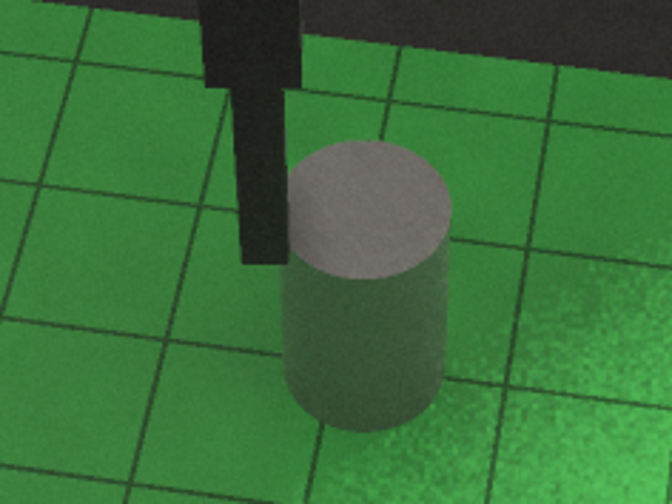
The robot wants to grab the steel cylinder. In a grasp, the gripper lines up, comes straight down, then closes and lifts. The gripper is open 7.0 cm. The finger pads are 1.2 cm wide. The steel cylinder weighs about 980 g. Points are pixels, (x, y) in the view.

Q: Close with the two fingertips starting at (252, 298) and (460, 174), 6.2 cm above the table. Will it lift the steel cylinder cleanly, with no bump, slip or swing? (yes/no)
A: yes
